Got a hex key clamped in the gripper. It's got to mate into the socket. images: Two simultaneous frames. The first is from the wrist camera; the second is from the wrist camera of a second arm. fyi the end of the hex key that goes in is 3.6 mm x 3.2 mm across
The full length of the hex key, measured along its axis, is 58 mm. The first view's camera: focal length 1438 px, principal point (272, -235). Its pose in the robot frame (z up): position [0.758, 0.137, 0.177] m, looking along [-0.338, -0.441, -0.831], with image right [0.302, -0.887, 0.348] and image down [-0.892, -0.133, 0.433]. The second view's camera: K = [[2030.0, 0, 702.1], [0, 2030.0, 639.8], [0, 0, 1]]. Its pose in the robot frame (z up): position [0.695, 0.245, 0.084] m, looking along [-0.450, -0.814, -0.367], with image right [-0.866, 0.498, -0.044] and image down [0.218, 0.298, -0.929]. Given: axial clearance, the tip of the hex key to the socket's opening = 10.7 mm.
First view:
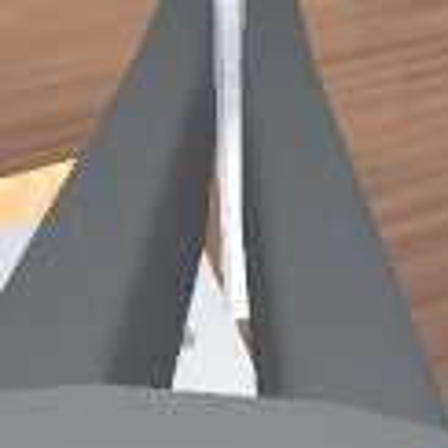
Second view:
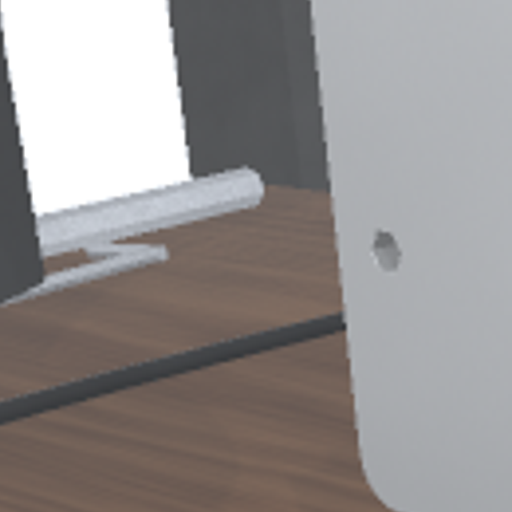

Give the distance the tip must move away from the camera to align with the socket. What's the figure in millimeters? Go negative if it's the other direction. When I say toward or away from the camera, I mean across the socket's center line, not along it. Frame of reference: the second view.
-4
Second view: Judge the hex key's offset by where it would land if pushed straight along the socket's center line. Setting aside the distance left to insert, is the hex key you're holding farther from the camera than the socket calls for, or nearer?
Farther
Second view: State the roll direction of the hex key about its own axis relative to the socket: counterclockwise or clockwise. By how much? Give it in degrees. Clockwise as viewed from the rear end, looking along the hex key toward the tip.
Hard to tell from this view: somewhere between 26.0° clockwise and 6.0° counterclockwise. A closer look or another angle would help.
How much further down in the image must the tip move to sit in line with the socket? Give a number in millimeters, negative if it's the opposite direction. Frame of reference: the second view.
9
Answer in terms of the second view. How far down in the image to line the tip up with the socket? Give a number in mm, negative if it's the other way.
9
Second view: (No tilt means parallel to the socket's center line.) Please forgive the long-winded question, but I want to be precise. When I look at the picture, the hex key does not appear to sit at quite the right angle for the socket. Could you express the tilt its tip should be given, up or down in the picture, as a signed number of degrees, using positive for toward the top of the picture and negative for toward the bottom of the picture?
-2.2°
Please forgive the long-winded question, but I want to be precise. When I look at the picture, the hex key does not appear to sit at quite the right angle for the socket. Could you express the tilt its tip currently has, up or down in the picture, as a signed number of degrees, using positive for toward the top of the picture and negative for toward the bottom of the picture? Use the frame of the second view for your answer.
+2.2°
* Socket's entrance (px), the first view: (180, 336)
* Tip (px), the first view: (239, 310)
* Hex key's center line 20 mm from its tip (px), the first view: (234, 185)
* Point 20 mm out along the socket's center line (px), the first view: (175, 224)
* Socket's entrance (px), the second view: (385, 252)
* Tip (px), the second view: (254, 185)
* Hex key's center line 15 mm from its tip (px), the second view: (121, 217)
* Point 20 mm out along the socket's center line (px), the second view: (220, 289)
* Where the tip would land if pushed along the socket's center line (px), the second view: (340, 169)
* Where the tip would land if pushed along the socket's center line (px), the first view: (240, 369)
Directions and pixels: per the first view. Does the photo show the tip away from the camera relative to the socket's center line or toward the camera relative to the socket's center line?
Toward
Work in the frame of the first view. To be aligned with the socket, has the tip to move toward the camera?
No
